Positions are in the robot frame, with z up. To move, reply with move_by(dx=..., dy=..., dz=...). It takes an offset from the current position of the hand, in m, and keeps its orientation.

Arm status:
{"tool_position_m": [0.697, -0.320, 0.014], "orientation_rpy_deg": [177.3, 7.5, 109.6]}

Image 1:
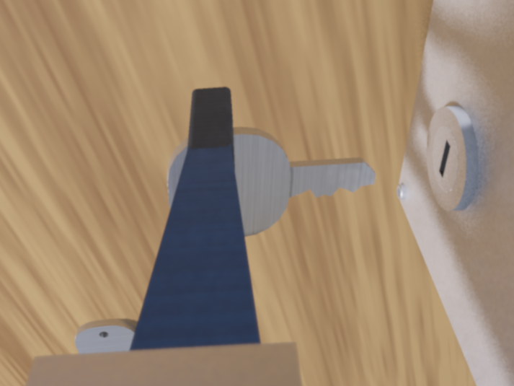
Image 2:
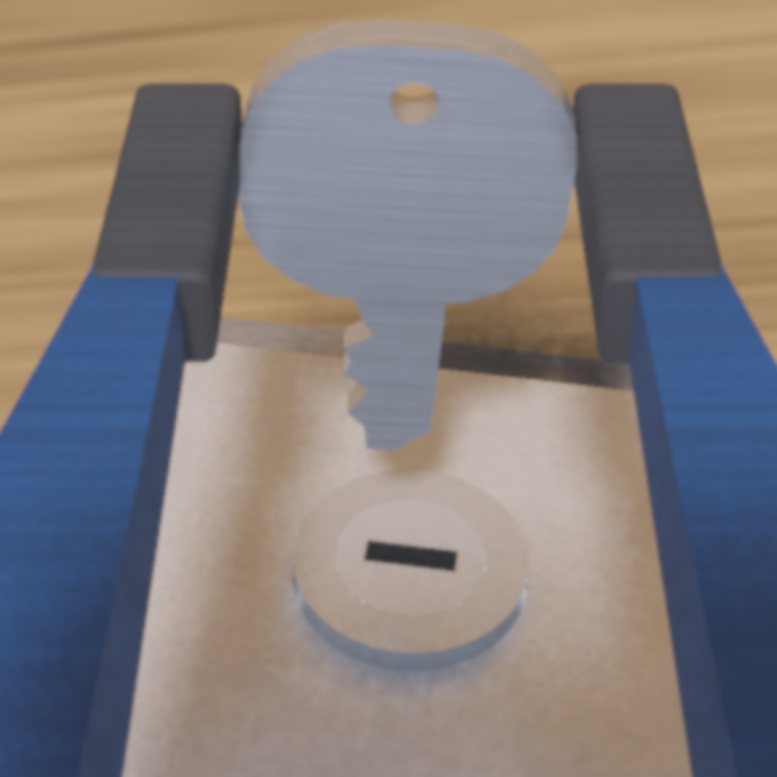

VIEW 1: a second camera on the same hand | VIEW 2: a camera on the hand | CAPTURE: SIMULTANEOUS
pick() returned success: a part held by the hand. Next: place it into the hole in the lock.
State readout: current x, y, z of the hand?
[0.697, -0.320, 0.014]
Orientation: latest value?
[177.3, 7.5, 109.6]
